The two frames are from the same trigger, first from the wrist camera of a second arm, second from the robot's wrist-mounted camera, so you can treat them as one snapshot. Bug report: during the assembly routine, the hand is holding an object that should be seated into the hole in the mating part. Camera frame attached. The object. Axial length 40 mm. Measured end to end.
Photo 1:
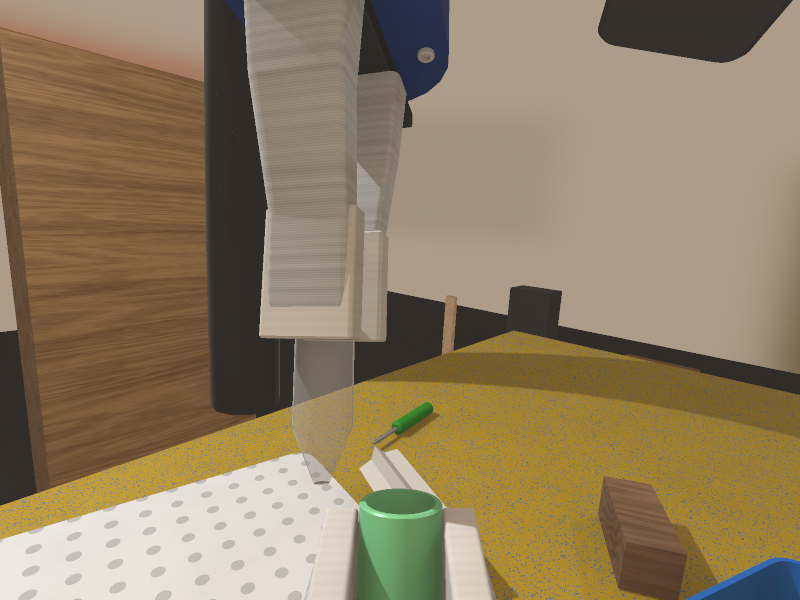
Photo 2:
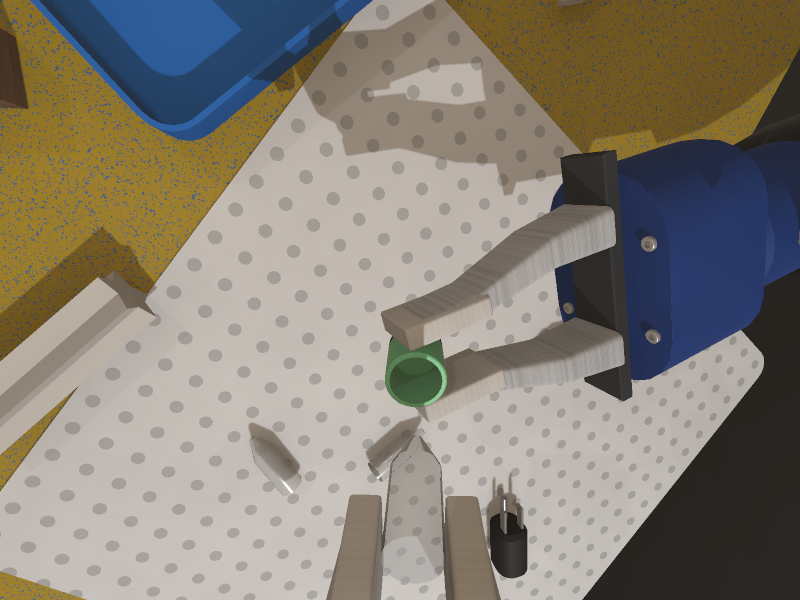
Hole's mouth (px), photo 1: (400, 501)
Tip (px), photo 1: (321, 483)
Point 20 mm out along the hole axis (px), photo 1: (402, 410)
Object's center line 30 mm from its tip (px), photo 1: (324, 354)
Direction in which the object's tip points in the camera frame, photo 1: [0.00, 0.99, -0.15]
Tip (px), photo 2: (416, 439)
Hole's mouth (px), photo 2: (415, 381)
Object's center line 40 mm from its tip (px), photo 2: (413, 559)
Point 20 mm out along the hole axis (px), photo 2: (416, 421)
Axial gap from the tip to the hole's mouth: 2.3 mm
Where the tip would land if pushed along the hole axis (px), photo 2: (416, 435)
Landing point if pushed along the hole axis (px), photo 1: (321, 493)
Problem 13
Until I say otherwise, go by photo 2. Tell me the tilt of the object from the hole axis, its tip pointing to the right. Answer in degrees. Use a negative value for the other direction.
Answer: 1.5
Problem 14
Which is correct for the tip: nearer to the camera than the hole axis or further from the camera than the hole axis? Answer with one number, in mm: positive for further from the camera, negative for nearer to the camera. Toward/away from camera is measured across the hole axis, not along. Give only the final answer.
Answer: 19.1
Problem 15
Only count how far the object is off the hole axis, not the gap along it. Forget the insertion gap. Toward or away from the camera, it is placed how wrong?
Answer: Too far away from the camera
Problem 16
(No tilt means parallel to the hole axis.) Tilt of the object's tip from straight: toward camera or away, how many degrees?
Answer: Toward, 1.5°
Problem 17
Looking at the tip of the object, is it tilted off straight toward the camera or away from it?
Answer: Toward
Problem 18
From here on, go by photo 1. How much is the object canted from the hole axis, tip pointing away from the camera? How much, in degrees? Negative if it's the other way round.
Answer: -1.9
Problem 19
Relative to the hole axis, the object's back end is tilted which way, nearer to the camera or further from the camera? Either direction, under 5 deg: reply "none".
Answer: none
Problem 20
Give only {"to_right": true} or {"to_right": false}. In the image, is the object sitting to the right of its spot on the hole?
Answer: {"to_right": false}
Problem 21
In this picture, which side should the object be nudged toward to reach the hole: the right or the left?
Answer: It should be nudged toward the right.
